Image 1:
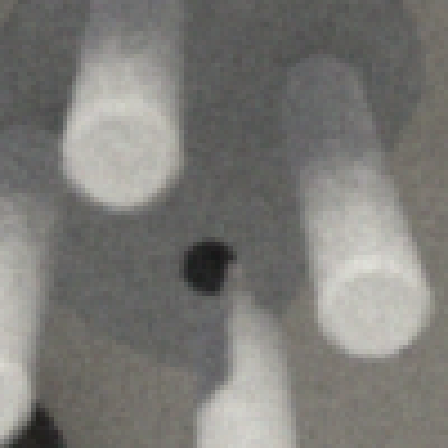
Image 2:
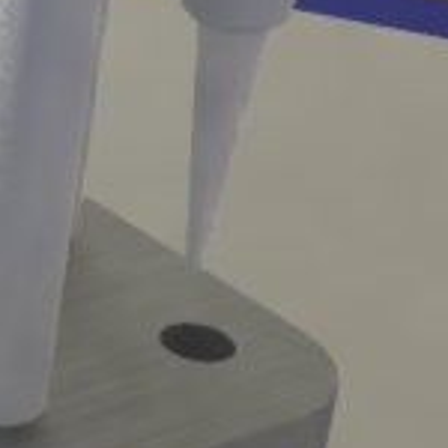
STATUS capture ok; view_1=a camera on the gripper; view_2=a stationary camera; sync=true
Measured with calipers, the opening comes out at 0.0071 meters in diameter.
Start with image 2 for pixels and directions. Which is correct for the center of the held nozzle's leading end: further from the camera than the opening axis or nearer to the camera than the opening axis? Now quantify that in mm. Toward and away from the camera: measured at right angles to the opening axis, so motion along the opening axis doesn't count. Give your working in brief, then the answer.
Image 2: tip at (192, 268), opening at (197, 342)
Image 1: tip at (233, 266), opening at (209, 267)
Let g be the gap along the axis, d the offset away from image 2's camera, and s the offset to the right in image 2
s ≈ -1.6 mm
In image 2 it looks 6.8 mm out along the axis: 0.87 g + 0.49 d = 6.8
In image 1 it looks 2.8 mm across the axis (right is positive): 0.99 d + 0.15 s = 2.8
Solving: g = 6.1 mm, d = 3.1 mm
Final answer: Further, 3.1 mm
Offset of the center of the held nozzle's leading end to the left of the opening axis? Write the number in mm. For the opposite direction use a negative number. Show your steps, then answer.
Tip at (192, 268), opening at (197, 342)
Gap along the axis ≈ 6.0 mm
Pushed straight in, it lands at (183, 323)
Its miss has a component of 17.3 px to the left
Scale that way ≈ 10.94 px/mm
Offset = 17.3 / 10.94 = 1.6 mm
Final answer: 1.6
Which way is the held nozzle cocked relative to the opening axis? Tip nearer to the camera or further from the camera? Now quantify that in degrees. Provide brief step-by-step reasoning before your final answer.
Tip at (192, 268)
20 mm back along its center line: (224, 76)
If it were straight, that would be at (224, 76)
The difference has a component of 0.0 px nearer to the camera
At about 4.16 px/mm, that's 0.0 / 4.16 = 0.0 mm
Its tail end leans asin(0.0 / 20) = 0° that way
Final answer: 0 deg
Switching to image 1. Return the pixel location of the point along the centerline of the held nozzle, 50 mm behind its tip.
(245, 430)
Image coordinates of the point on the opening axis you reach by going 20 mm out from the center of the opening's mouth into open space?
(212, 324)
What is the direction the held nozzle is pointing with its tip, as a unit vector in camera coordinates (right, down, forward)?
[-0.04, -0.47, 0.88]
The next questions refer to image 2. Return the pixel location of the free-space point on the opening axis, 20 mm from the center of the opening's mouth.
(229, 152)
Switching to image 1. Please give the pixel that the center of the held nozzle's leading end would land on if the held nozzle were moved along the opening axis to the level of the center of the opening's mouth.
(232, 250)
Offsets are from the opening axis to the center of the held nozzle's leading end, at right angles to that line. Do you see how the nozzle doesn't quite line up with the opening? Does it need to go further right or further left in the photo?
It needs to go further left.
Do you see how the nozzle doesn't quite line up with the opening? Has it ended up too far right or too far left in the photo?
It's ended up too far right.
